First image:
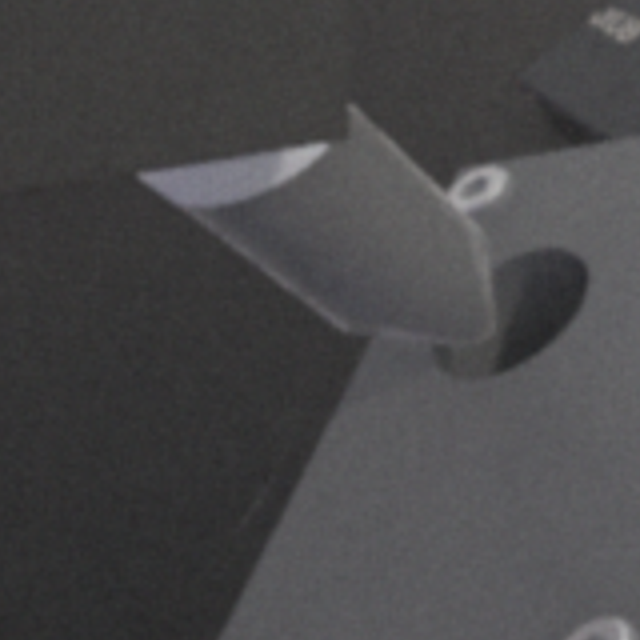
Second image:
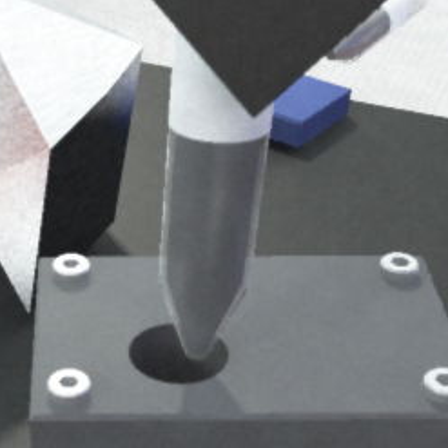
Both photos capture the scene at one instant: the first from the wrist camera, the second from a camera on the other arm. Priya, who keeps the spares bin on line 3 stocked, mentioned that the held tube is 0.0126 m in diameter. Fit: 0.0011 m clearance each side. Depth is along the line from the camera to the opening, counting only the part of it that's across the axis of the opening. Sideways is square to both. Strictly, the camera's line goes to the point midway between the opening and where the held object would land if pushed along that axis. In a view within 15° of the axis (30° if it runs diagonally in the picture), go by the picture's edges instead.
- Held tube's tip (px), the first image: (477, 332)
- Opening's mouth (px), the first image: (511, 311)
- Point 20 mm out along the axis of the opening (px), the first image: (368, 203)
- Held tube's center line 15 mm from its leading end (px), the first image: (385, 253)
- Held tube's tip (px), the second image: (196, 354)
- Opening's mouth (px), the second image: (178, 352)
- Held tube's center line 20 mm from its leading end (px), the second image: (209, 222)
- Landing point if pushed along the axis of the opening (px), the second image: (196, 360)
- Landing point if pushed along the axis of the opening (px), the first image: (484, 337)
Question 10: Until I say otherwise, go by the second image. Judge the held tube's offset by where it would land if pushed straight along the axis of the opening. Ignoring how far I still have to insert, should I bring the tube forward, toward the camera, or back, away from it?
I should bring it back.
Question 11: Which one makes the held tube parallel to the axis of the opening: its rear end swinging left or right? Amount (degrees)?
0.3 degrees left
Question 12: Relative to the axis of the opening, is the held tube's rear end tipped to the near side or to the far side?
Far side
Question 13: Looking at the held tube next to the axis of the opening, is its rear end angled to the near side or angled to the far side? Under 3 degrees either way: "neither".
Far side
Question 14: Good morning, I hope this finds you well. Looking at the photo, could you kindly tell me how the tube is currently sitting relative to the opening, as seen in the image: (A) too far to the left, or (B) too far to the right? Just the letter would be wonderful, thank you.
B
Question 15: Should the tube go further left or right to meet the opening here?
left
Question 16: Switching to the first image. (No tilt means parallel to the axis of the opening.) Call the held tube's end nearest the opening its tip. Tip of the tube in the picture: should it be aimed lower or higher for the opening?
higher
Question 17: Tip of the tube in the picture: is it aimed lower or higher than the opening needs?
lower
